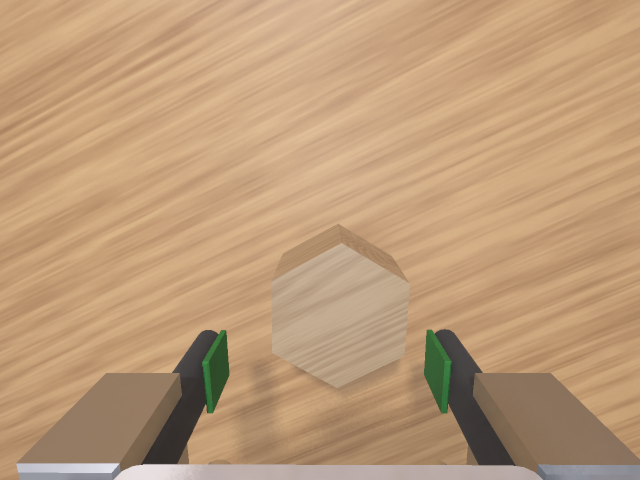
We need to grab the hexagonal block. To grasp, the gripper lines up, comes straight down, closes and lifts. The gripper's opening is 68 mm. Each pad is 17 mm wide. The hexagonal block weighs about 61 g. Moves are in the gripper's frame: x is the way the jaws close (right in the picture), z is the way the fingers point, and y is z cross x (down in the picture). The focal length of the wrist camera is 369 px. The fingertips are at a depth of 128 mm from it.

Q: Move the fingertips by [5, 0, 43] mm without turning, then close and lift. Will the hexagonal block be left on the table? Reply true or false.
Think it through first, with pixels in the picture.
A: Open fingertips: [263, 302] and [412, 302]
Their height above the table: 18 mm
Way in: clear.
The fingers overlap it by 23 mm from their tips.
Width at the pads: 53 mm
Once gripped, the pads press on it head-on.
Weight: about 61 g
Center of mass: [337, 299], 3 mm horizontally from the middle of where it's gripped
The pads can hold that.
Answer: false

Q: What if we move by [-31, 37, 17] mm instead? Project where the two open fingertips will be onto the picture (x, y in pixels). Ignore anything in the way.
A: [169, 412] and [332, 413]

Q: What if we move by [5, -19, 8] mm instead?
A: [245, 291] and [435, 290]

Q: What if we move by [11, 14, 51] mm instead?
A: [278, 324] and [418, 323]

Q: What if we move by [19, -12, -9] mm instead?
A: [279, 333] and [497, 332]
